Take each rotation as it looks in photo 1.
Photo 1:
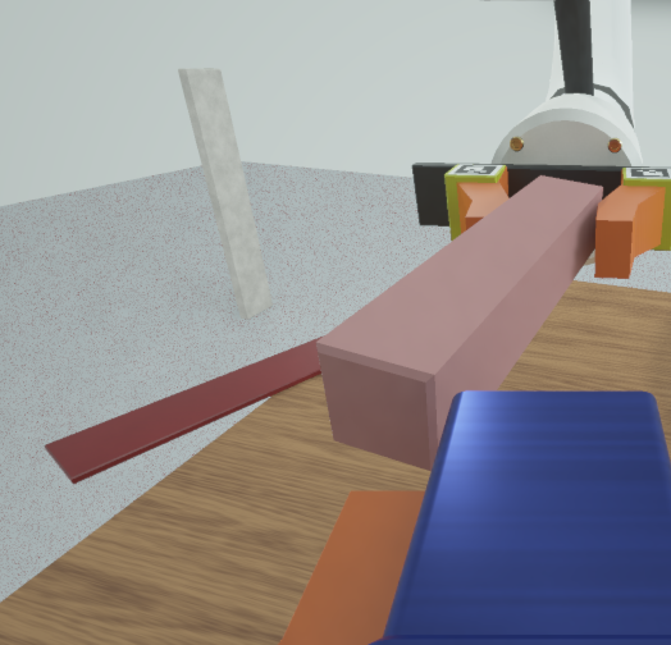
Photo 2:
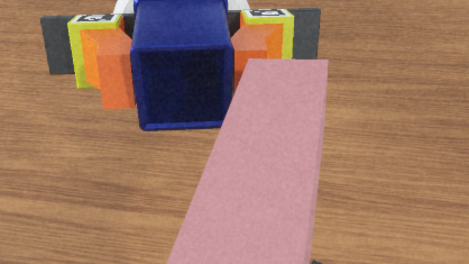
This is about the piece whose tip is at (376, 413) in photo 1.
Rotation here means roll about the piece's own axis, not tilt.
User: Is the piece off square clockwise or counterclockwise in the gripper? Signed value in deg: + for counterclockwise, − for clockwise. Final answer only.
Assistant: -5

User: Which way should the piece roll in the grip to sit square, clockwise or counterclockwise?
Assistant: Counterclockwise
